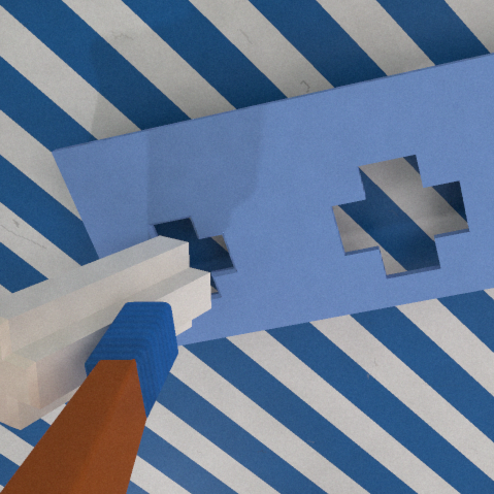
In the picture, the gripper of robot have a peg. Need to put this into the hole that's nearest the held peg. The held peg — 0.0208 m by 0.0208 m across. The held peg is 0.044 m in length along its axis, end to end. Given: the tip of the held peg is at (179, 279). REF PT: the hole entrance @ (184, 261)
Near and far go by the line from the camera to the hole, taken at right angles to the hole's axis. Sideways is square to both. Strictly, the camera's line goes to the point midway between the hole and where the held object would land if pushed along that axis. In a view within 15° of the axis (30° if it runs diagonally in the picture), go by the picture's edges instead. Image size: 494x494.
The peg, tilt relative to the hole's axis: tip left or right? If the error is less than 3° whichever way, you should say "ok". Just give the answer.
right
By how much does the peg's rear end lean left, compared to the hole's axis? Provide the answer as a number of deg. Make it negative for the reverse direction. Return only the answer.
26
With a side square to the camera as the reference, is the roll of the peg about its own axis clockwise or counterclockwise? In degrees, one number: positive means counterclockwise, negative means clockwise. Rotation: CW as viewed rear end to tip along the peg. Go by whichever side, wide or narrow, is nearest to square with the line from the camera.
-31
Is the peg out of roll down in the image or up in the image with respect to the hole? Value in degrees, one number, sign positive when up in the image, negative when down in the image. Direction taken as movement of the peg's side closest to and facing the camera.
-12
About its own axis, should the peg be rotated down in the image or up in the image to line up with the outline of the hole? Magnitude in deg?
up, 12°
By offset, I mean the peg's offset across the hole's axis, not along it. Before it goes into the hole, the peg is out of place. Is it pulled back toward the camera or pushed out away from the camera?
Pushed out
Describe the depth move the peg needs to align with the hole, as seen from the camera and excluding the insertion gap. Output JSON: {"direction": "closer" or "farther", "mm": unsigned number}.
{"direction": "closer", "mm": 1}
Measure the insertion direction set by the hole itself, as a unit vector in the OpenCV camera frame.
[0.01, -0.36, 0.93]
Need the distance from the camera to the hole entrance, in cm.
15.7 cm
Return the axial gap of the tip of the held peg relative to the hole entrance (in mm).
6 mm
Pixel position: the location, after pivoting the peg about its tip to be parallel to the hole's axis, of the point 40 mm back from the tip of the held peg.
(105, 407)
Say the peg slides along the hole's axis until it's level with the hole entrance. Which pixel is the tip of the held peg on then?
(186, 266)
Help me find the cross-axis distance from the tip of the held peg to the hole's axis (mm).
1 mm
